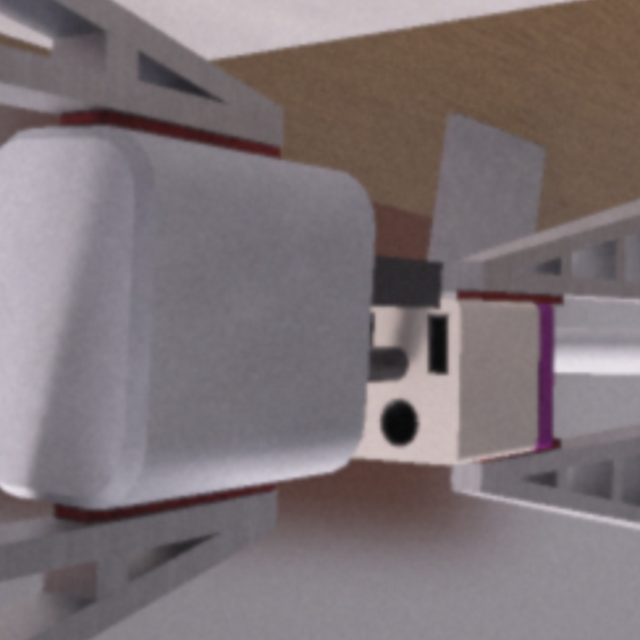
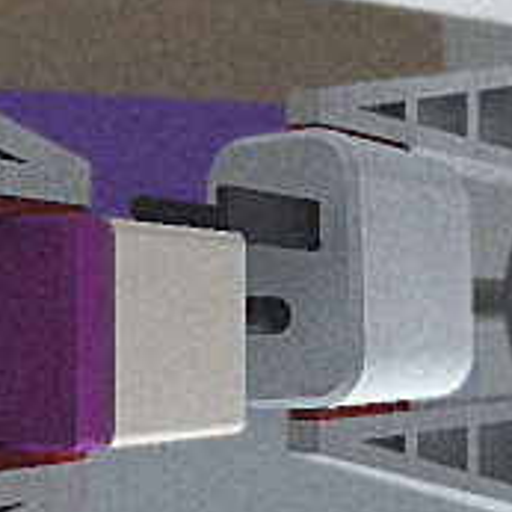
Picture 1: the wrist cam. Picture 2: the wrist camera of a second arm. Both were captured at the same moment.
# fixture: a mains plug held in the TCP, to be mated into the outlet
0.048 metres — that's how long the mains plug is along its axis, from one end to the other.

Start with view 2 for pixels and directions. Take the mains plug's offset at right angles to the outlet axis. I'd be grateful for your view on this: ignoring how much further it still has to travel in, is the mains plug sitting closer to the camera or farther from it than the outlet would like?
farther
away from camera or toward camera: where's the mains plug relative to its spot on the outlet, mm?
away from camera, 0.7 mm
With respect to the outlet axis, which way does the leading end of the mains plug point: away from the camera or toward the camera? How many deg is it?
0°
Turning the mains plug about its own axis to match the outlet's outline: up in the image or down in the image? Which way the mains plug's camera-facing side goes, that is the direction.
Down
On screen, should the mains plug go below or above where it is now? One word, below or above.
below
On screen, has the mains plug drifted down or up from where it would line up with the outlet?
Up
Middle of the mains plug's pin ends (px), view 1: [399, 321]
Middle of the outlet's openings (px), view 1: [400, 380]
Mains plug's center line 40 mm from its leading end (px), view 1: [127, 316]
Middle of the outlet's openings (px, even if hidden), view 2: [175, 332]
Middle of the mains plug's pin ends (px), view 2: [177, 262]
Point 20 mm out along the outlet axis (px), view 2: [287, 332]
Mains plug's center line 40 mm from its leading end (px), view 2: [375, 277]
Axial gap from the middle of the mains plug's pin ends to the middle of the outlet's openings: 0.7 mm
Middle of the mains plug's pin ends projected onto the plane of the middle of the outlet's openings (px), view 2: [172, 261]
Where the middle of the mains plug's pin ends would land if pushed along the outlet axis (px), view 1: [403, 321]
